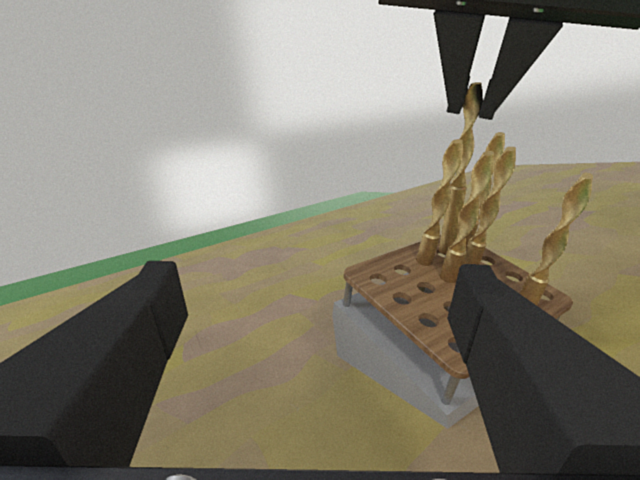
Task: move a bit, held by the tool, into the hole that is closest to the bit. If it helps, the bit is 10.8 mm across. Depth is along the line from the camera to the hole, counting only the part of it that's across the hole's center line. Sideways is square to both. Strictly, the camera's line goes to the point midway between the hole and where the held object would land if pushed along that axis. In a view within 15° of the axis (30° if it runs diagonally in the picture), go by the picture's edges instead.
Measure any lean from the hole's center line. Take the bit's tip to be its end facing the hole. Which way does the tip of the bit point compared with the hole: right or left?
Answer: Right
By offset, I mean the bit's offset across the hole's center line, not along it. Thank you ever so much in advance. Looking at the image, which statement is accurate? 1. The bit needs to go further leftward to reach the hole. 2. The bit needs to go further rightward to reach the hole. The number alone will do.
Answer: 1
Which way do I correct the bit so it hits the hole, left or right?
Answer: left
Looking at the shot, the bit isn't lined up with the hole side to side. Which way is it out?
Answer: Right
